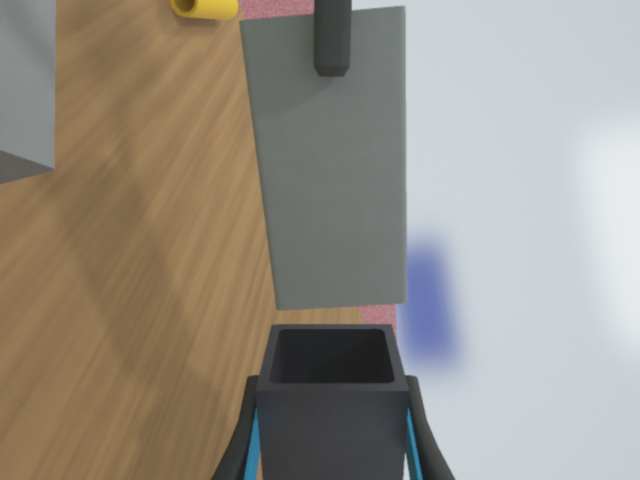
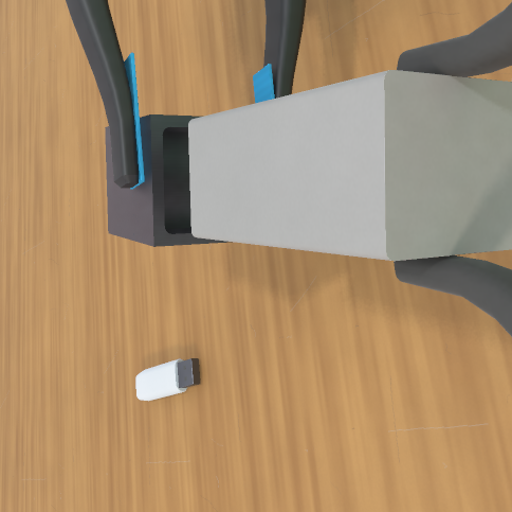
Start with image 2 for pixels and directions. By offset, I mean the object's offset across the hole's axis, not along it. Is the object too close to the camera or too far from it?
Too close
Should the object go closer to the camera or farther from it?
Farther
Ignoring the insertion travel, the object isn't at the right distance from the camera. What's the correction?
Move it farther from the camera.
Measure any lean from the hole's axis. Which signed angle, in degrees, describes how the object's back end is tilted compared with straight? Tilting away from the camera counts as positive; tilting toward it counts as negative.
+3.5°
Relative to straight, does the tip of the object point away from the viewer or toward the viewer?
toward
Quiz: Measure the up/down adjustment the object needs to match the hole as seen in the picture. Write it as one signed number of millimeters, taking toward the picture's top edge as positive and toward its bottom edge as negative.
-0.6 mm
